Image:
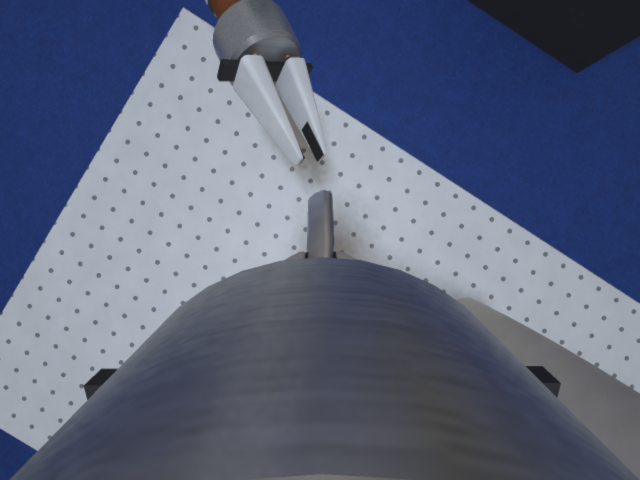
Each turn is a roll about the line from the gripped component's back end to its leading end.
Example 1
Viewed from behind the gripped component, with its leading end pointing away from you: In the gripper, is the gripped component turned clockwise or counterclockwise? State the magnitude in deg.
Counterclockwise, 29°
